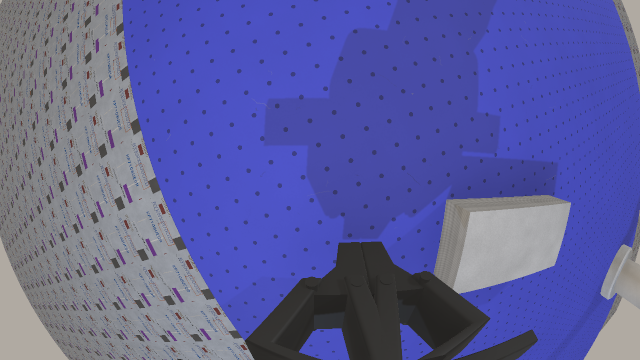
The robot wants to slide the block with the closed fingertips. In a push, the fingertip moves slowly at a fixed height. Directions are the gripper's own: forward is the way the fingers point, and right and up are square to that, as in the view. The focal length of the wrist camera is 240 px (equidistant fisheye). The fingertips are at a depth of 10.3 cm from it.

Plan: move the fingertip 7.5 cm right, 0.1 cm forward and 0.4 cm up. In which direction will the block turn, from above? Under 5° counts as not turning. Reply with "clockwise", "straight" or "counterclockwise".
straight
